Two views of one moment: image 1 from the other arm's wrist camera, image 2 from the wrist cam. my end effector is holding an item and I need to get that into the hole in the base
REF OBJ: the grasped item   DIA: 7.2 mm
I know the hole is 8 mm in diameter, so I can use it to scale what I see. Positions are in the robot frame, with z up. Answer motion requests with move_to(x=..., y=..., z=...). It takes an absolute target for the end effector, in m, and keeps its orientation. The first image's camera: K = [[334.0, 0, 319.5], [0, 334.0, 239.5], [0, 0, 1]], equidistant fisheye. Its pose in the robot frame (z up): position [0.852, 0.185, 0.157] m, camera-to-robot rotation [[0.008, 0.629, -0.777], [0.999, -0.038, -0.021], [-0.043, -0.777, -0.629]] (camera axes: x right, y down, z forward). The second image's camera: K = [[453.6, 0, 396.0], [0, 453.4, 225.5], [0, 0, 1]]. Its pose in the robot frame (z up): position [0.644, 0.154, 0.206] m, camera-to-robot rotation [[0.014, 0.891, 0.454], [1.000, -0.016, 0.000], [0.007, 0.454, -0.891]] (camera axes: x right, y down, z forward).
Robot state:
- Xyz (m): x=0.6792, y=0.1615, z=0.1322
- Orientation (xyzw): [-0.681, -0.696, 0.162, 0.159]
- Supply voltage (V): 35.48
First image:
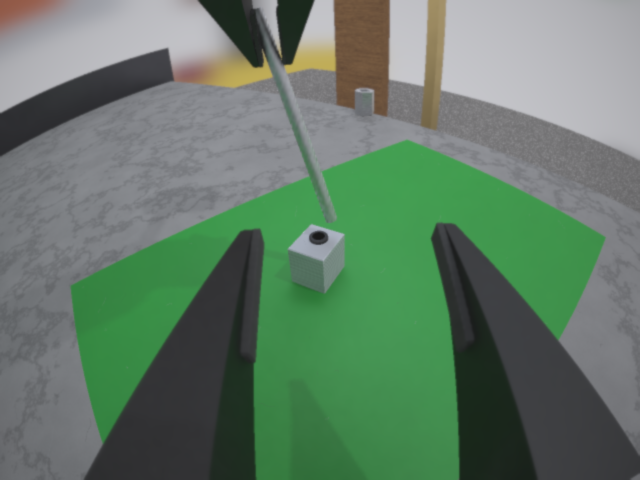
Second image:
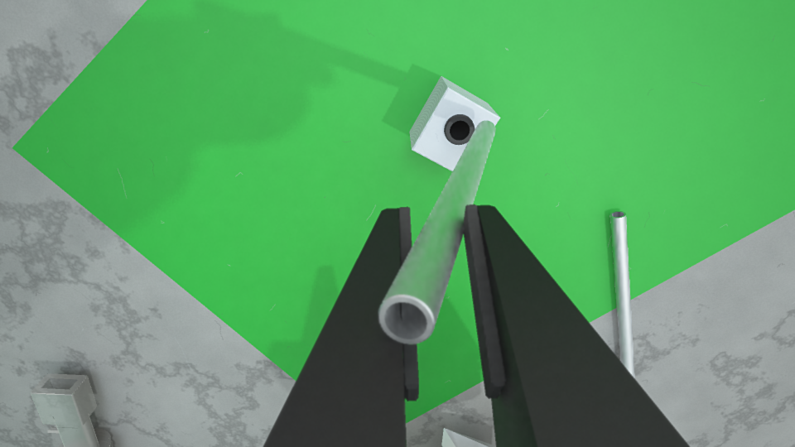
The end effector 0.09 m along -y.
move_to(x=0.6792, y=0.0715, z=0.1322)
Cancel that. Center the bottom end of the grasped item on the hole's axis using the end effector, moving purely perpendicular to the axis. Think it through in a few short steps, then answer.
Now at x=0.6792, y=0.1615, z=0.1322
Move by x=0.0027, y=-0.0082, z=0.0000
x: 0.6792 + 0.0027 = 0.6819
y: 0.1615 - 0.0082 = 0.1533
z: 0.1322 + 0.0000 = 0.1322
Final answer: move_to(x=0.6819, y=0.1533, z=0.1322)
